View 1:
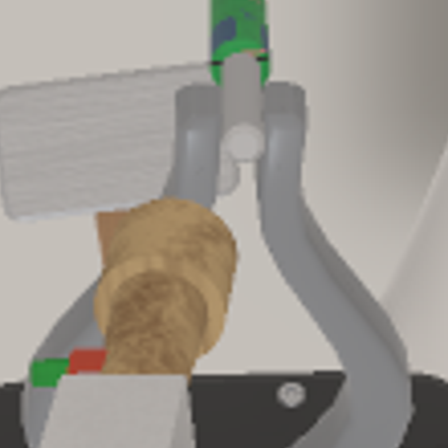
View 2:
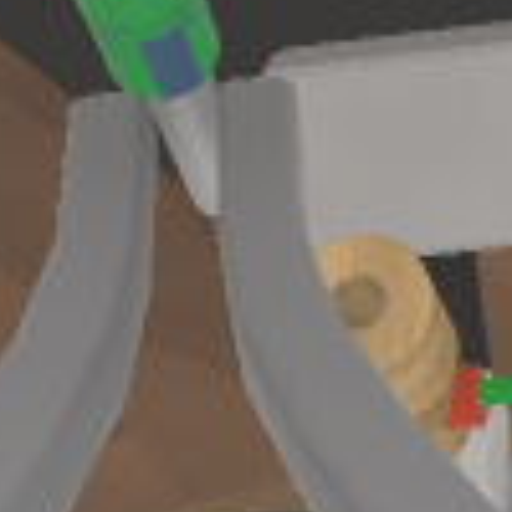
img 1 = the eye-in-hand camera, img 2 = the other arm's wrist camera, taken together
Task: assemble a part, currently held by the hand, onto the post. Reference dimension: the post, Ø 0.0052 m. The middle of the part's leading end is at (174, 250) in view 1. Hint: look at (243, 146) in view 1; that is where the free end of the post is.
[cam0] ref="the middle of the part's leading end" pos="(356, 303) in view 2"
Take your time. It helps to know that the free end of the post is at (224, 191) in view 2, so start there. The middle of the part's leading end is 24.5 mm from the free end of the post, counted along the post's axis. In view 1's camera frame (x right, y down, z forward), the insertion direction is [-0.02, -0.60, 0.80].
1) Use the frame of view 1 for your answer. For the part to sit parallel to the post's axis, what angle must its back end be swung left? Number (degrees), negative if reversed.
-7

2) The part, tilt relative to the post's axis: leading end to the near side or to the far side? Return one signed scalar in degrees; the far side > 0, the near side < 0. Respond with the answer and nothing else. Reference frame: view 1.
-6

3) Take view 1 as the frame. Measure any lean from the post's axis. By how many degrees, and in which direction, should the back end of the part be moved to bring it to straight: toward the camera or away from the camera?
6°, toward the camera

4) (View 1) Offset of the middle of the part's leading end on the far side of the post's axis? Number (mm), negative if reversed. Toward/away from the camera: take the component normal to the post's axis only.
1.9

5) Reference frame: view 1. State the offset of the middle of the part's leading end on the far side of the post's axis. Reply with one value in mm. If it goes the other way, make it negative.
1.9

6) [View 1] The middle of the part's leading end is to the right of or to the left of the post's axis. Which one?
left

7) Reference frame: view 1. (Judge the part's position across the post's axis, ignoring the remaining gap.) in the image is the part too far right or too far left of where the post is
too far left

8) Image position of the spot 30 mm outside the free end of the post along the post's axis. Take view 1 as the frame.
(248, 258)

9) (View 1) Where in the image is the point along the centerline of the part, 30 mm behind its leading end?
(134, 415)

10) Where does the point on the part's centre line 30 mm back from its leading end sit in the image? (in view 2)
(426, 424)

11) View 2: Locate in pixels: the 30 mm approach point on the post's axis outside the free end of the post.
(276, 313)

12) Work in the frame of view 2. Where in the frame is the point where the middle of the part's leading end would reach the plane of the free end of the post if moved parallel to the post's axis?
(322, 201)

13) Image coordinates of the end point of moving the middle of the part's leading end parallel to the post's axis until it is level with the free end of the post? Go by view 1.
(177, 160)

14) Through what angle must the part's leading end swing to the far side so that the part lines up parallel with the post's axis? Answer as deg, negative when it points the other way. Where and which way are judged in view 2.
-7

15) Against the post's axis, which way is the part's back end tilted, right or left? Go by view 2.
right

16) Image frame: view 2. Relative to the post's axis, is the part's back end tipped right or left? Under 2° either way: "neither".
right
